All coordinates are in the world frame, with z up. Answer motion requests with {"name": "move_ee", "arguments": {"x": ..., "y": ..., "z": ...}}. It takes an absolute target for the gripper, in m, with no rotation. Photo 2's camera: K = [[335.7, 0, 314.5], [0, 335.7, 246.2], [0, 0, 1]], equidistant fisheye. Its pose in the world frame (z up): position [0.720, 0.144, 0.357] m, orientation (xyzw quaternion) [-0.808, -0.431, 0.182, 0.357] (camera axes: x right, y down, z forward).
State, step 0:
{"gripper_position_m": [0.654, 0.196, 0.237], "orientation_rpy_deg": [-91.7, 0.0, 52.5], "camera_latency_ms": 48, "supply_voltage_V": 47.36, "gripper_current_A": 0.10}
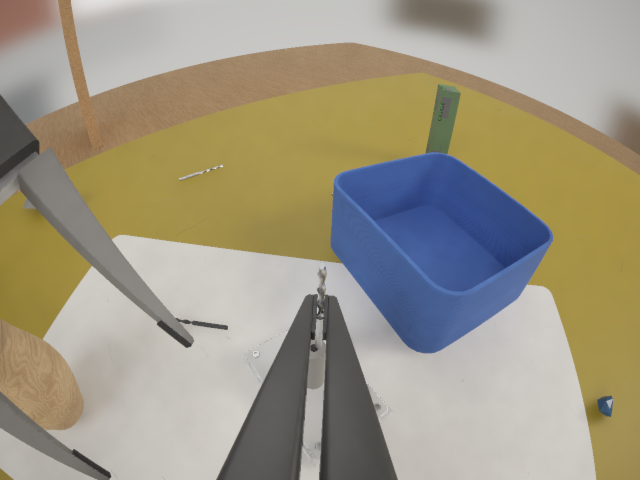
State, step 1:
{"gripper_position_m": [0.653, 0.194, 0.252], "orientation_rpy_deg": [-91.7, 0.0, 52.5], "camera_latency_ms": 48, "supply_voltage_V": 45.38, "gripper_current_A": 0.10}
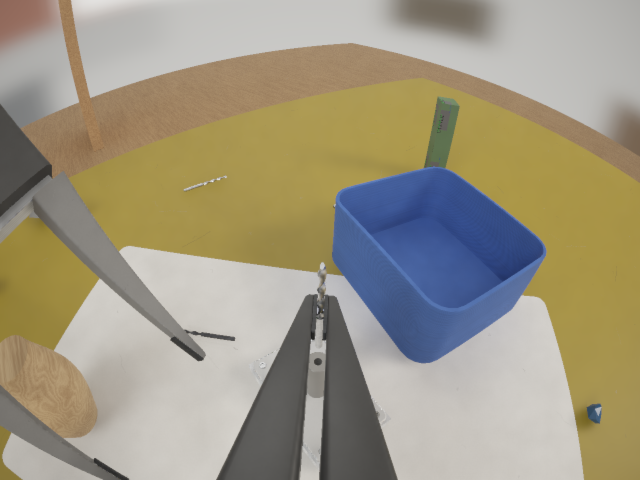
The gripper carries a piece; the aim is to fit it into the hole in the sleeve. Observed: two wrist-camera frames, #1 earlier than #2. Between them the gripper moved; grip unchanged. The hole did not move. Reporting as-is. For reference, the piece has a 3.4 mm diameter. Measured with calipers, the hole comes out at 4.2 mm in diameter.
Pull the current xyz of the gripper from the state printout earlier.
[0.653, 0.194, 0.252]

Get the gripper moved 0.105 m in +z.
{"name": "move_ee", "arguments": {"x": 0.653, "y": 0.194, "z": 0.357}}

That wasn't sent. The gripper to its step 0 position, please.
{"name": "move_ee", "arguments": {"x": 0.654, "y": 0.196, "z": 0.237}}

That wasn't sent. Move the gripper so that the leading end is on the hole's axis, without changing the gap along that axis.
{"name": "move_ee", "arguments": {"x": 0.653, "y": 0.194, "z": 0.252}}
